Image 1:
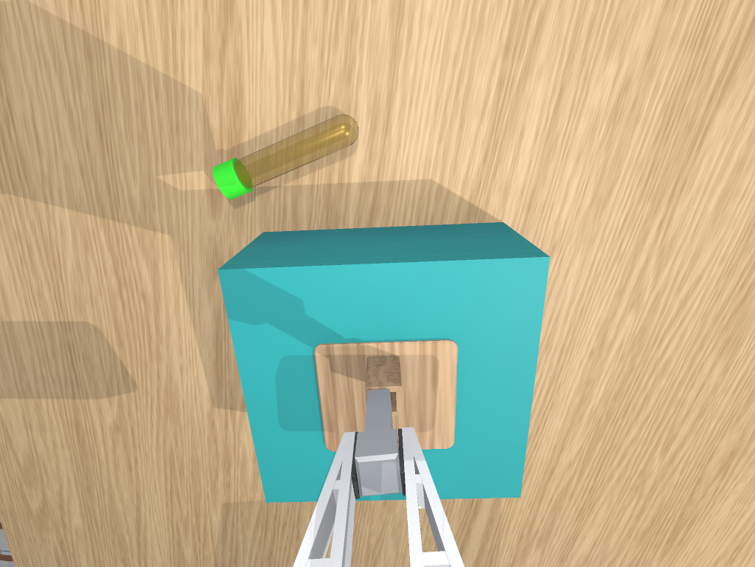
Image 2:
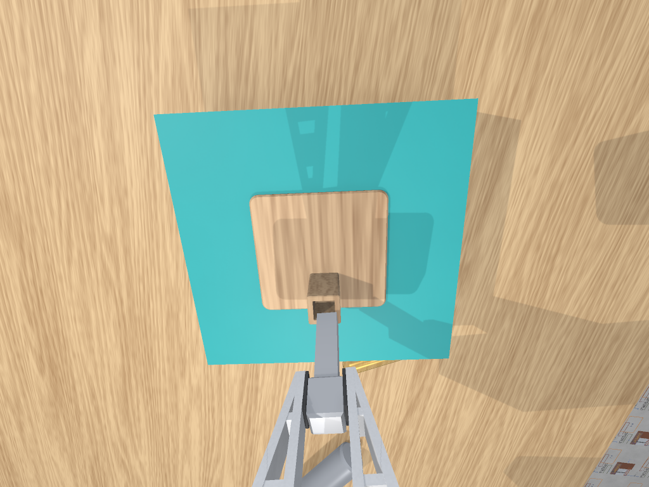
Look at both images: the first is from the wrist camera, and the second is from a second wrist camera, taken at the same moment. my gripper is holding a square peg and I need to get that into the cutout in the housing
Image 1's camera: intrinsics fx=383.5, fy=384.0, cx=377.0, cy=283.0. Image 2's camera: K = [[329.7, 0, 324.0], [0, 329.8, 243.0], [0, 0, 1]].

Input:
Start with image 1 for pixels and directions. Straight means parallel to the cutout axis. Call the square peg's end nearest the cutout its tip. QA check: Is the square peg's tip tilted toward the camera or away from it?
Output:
The tip is tilted 12° away from the camera.
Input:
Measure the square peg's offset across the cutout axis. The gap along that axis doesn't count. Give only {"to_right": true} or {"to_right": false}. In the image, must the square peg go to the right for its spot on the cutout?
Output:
{"to_right": true}
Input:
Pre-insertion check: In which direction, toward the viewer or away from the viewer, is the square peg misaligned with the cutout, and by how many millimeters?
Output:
Toward the viewer, 3 mm
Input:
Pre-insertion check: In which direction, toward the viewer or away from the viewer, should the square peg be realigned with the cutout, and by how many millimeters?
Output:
Away from the viewer, 3 mm
